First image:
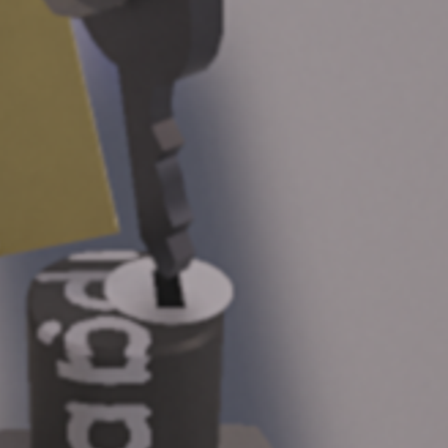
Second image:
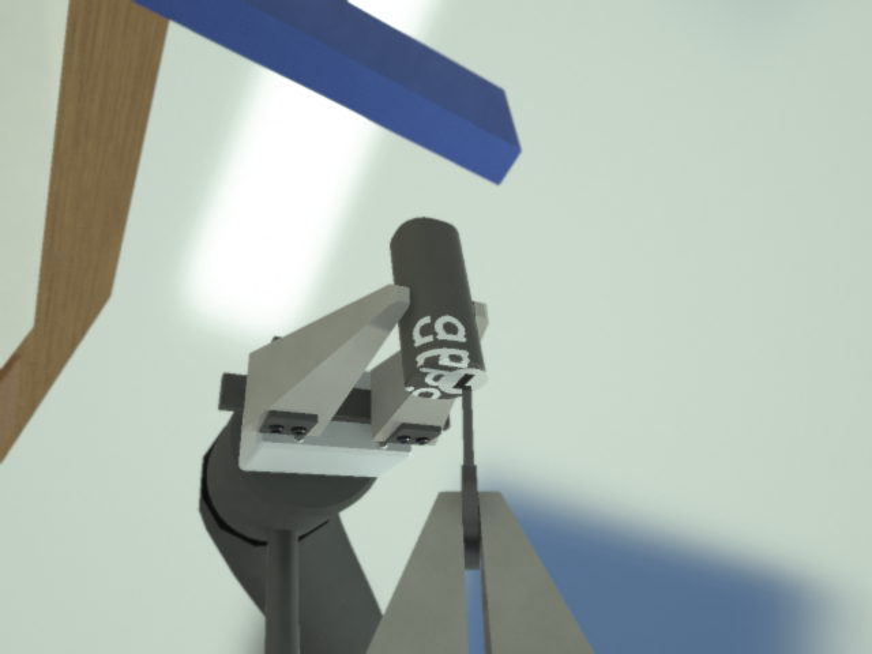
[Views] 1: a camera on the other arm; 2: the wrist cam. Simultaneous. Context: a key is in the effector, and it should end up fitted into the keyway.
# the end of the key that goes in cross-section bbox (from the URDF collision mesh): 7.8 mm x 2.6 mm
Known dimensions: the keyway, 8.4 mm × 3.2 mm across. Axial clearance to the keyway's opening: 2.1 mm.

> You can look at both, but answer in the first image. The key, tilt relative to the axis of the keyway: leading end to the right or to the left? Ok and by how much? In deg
right, 7°
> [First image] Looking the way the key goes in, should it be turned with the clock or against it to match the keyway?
With it
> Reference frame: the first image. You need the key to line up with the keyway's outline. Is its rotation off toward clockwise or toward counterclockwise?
It's off toward counterclockwise.
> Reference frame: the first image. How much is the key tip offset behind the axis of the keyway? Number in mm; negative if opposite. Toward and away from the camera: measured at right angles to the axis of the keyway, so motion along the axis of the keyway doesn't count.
0.5
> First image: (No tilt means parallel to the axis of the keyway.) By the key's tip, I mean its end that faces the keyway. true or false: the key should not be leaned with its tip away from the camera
true
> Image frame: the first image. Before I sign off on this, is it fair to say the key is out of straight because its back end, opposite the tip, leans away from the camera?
No
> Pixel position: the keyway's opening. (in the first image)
(168, 288)
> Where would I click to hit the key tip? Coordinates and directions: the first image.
(172, 269)
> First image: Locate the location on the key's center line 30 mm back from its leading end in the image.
(141, 10)
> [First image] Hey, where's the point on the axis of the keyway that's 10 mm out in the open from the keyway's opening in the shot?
(169, 206)
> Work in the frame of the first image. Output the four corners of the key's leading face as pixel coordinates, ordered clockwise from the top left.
(156, 269), (176, 260), (188, 269), (168, 278)
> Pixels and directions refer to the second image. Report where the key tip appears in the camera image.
(466, 387)
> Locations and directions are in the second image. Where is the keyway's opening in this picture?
(463, 381)
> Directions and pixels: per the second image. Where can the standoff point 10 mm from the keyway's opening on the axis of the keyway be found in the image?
(468, 414)
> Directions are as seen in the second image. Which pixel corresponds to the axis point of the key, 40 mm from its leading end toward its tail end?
(470, 538)
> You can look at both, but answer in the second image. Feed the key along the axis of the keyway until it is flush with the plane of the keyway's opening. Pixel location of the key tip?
(465, 380)
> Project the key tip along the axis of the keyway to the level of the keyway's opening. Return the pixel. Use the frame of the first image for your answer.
(172, 286)
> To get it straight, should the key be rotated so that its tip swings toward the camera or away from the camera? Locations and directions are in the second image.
Toward the camera
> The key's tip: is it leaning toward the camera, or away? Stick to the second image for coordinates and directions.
away
